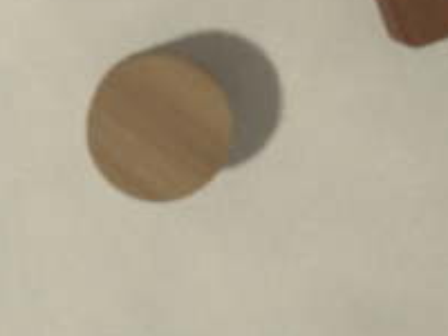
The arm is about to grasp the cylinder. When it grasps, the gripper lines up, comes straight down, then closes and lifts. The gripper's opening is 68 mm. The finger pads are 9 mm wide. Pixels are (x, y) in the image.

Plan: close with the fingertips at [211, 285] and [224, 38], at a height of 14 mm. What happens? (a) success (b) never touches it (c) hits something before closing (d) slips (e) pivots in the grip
d
